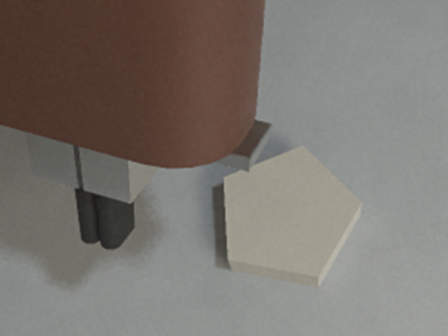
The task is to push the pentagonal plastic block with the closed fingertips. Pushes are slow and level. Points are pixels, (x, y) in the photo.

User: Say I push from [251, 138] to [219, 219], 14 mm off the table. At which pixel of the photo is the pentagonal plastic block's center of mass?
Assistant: [287, 217]

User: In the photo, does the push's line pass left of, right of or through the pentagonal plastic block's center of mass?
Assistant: Left of it

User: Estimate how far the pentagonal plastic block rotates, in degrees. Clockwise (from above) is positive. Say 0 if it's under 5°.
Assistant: -34
